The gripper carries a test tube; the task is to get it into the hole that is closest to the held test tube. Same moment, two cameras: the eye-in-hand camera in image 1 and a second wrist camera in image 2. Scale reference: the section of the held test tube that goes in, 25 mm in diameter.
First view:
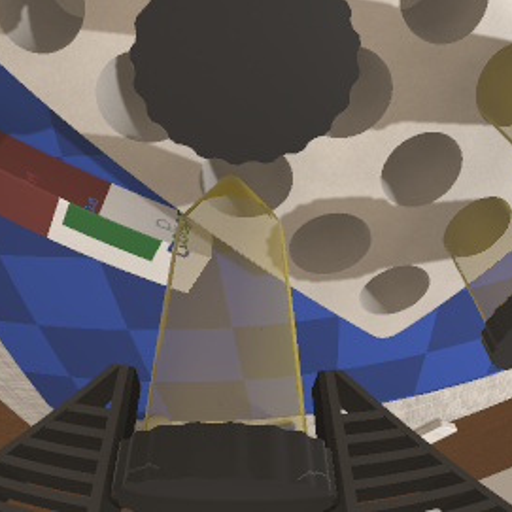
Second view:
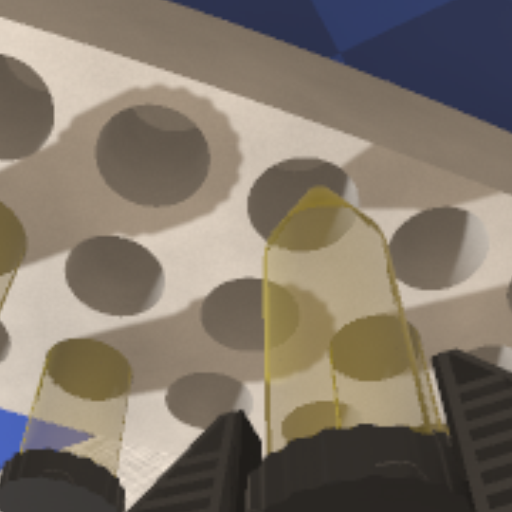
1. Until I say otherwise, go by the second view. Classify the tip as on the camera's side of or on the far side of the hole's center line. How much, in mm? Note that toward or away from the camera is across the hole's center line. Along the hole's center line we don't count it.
camera's side, 2.0 mm
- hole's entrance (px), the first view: (246, 181)
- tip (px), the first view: (230, 184)
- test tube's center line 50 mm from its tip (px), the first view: (227, 331)
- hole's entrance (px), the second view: (303, 206)
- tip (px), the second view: (319, 197)
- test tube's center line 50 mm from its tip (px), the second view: (338, 357)
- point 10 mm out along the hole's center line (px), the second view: (305, 231)
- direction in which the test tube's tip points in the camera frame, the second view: [-0.10, -0.57, 0.81]
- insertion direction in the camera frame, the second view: [-0.10, -0.57, 0.81]
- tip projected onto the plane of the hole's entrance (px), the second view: (319, 197)
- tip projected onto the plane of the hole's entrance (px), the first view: (230, 184)
